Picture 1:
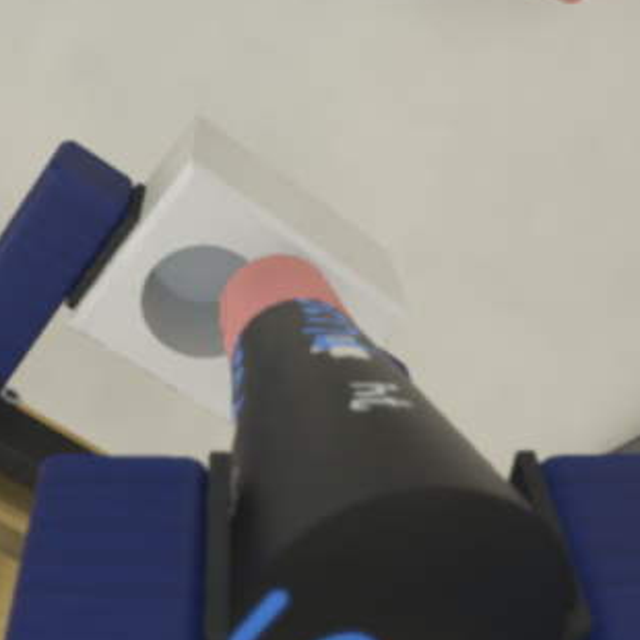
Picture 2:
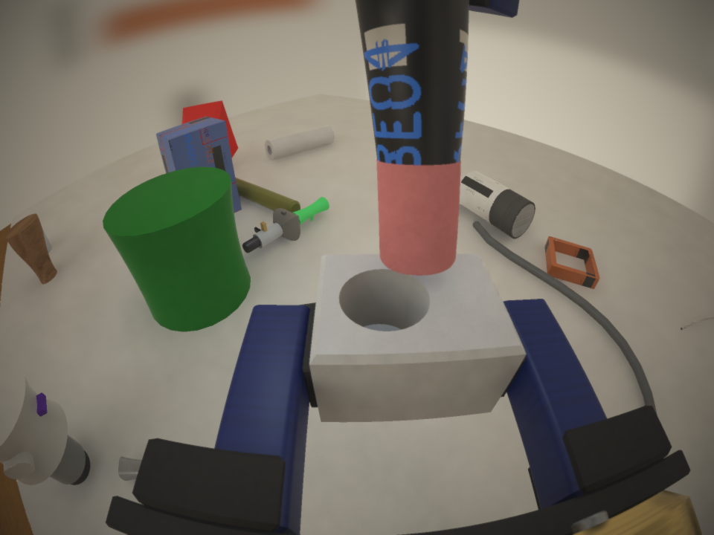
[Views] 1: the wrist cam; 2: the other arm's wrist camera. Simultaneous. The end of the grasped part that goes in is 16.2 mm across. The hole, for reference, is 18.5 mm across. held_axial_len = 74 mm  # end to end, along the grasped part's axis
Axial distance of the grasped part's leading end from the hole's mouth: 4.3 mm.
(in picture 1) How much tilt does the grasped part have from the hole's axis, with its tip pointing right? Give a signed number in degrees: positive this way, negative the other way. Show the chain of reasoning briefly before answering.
Tip at (277, 309)
50 mm back along its center line: (345, 479)
If it were straight, that would be at (300, 561)
The difference has a component of 42.6 px right
At about 10.95 px/mm, that's 42.6 / 10.95 = 3.9 mm
Its rear end leans asin(3.9 / 50) = 4° that way, so its tip points left
=> -4
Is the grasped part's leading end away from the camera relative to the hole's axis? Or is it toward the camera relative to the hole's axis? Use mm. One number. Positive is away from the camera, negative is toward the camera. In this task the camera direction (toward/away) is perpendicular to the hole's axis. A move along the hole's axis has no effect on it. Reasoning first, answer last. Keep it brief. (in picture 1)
Picture 1: tip at (277, 309), hole at (204, 303)
Picture 2: tip at (417, 258), hole at (384, 297)
Let g be the gap along the axis, d the offset away from picture 1's camera, and s the offset to the right in picture 1
s ≈ 10.3 mm
In picture 1 it looks 0.2 mm out along the axis: 0.46 g + 0.88 d - 0.07 s = 0.2
In picture 2 it looks 8.6 mm out along the axis: 0.74 g - 0.48 d + 0.48 s = 8.6
Solving: g = 4.2 mm, d = -1.1 mm
=> -1.1
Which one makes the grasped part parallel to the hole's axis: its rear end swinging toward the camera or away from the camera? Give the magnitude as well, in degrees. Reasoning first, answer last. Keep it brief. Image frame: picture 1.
Tip at (277, 309)
50 mm back along its center line: (345, 479)
If it were straight, that would be at (300, 561)
The difference has a component of 73.9 px toward the camera
At about 8.24 px/mm, that's 73.9 / 8.24 = 9.0 mm
Its rear end leans asin(9.0 / 50) = 10° that way, so its tip points away from the camera
=> 10° away
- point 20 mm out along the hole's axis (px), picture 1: (200, 377)
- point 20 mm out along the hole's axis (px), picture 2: (390, 208)
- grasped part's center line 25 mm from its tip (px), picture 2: (418, 138)
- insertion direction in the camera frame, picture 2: [0.00, 0.79, 0.61]
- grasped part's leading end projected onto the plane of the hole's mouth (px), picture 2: (415, 274)
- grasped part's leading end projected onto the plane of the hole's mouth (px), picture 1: (275, 295)
